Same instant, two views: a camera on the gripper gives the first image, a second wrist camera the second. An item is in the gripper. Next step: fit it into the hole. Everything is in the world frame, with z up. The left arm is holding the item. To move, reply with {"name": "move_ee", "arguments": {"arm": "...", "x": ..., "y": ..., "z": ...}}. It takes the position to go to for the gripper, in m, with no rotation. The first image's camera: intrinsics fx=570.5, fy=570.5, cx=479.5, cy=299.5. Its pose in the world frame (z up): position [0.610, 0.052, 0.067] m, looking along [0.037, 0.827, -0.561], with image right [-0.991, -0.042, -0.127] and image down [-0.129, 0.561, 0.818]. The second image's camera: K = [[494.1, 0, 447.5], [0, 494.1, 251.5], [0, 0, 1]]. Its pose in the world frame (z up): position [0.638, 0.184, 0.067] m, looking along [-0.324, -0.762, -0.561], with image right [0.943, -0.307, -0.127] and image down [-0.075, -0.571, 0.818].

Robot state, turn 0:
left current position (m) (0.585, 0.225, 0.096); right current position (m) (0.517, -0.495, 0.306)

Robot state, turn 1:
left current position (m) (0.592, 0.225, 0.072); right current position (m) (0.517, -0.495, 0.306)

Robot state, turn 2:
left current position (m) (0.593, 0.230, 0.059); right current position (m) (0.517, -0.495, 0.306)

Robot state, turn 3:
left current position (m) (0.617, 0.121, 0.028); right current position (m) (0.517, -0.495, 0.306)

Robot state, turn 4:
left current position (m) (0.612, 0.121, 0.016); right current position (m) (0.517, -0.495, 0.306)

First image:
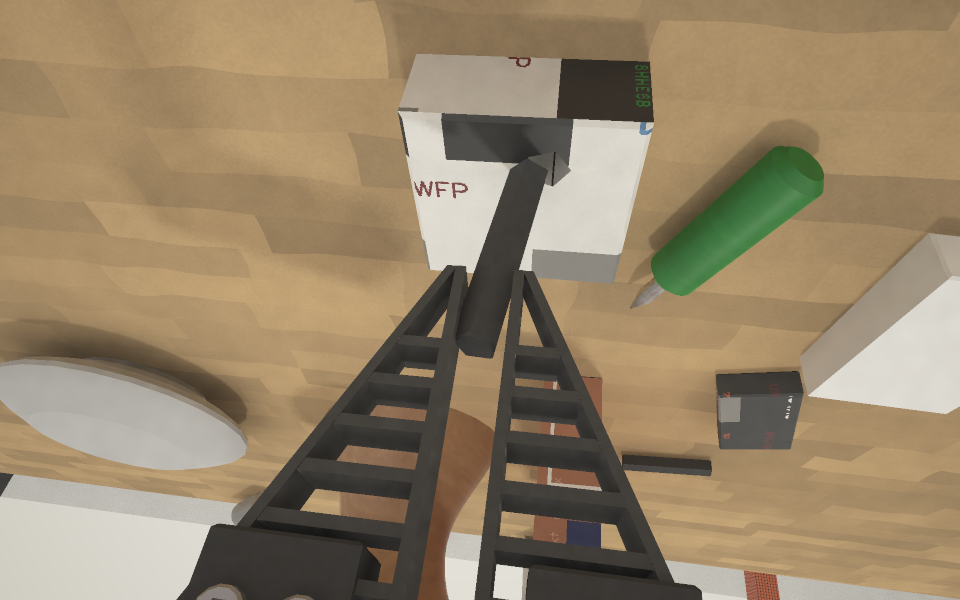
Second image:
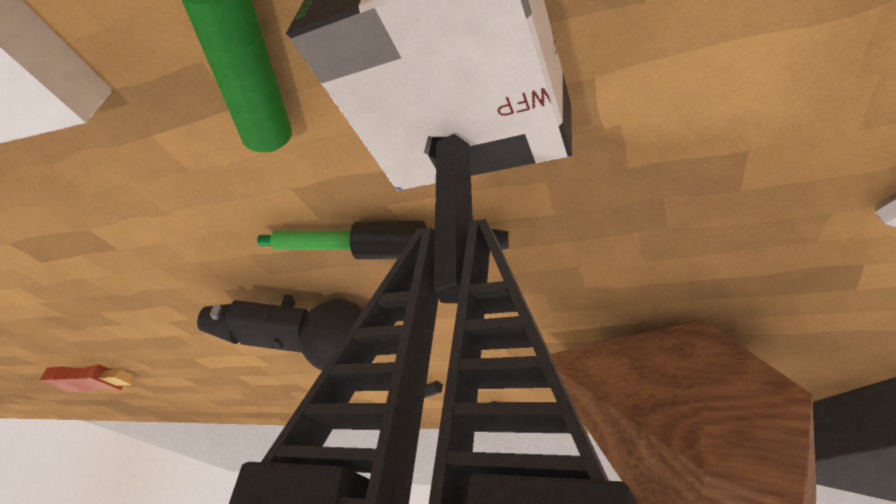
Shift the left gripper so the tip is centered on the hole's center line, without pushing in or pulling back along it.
{"name": "move_ee", "arguments": {"arm": "left", "x": 0.609, "y": 0.120, "z": 0.016}}

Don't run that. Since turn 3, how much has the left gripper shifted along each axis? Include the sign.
(-0.005, 0.000, -0.012)
